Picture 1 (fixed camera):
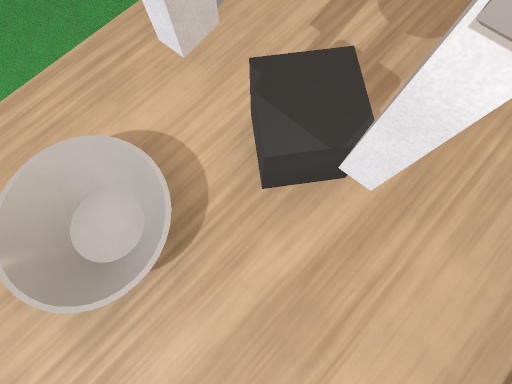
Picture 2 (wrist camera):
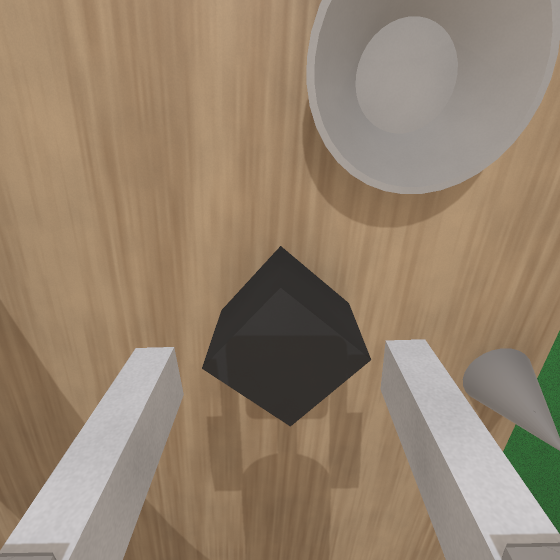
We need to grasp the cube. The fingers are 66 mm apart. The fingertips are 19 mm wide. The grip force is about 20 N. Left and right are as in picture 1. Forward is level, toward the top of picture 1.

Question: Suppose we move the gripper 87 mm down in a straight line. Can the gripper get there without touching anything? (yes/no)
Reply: yes
